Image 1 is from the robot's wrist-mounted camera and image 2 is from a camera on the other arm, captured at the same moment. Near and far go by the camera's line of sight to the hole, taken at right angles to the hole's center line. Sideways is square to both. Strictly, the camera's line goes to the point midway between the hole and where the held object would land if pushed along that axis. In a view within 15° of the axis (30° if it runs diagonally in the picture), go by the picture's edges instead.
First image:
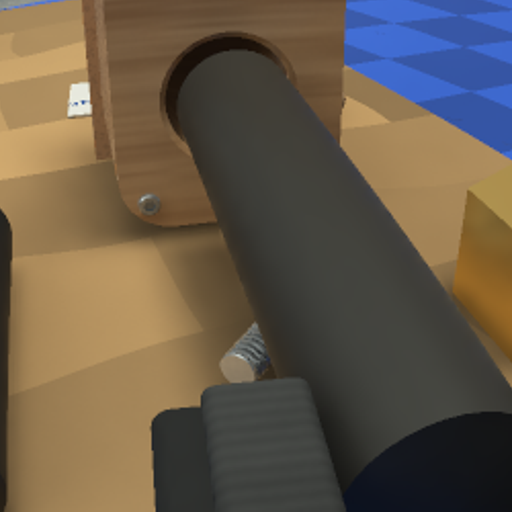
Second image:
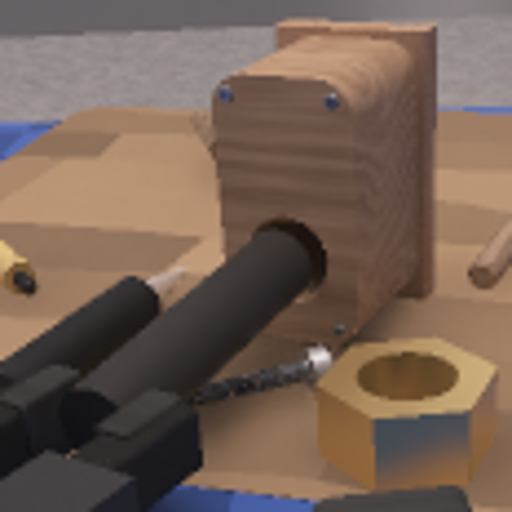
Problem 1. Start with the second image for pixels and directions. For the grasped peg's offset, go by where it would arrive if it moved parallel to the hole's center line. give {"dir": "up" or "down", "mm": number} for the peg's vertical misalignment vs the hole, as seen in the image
{"dir": "up", "mm": 0.7}
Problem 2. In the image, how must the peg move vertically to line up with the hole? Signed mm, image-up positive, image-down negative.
-0.7 mm
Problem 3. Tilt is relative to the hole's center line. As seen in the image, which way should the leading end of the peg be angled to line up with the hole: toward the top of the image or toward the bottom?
bottom
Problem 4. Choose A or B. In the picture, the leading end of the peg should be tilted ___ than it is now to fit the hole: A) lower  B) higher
A
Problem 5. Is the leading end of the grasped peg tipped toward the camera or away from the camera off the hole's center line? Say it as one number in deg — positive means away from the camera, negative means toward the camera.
-2
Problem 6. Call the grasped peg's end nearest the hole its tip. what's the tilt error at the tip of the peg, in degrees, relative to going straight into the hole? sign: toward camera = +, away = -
+2°
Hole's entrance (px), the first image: [230, 99]
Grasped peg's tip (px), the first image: [234, 104]
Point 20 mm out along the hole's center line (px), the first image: [255, 139]
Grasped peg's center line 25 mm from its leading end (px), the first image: [269, 166]
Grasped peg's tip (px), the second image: [279, 264]
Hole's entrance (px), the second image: [288, 260]
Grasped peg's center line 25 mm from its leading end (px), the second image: [235, 303]
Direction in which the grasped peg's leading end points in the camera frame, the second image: [0.49, -0.52, 0.70]
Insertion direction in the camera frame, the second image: [0.49, -0.48, 0.72]
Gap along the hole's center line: 5.0 mm
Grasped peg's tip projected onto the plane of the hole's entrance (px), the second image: [287, 257]
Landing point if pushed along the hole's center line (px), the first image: [229, 96]
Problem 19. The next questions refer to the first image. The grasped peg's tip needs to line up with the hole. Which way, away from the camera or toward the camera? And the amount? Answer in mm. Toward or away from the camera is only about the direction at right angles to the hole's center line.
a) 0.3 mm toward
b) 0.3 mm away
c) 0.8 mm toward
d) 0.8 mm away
d
